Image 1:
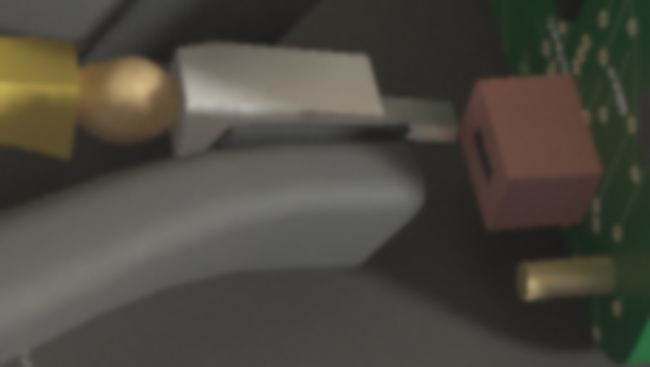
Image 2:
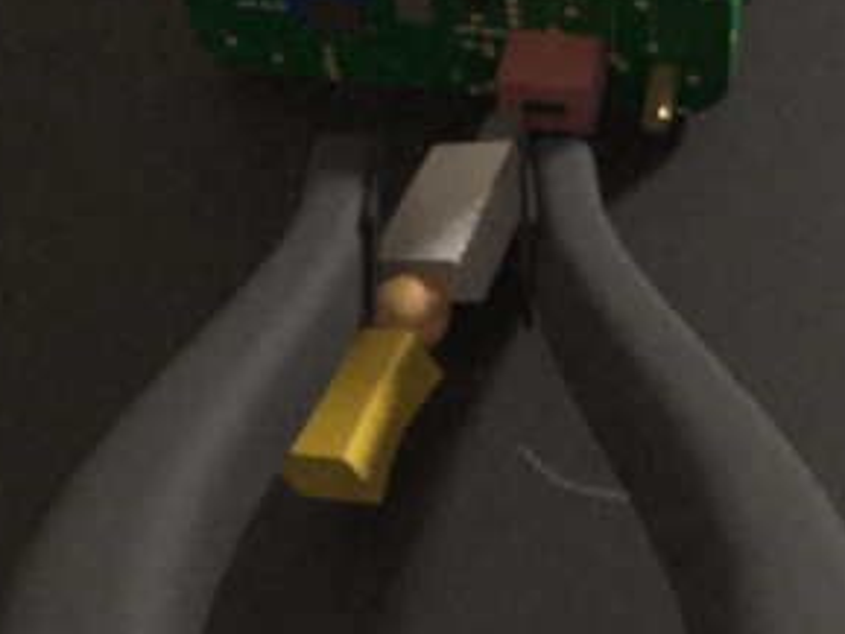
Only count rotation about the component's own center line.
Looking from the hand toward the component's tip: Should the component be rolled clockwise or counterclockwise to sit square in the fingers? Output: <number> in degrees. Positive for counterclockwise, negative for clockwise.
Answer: -30
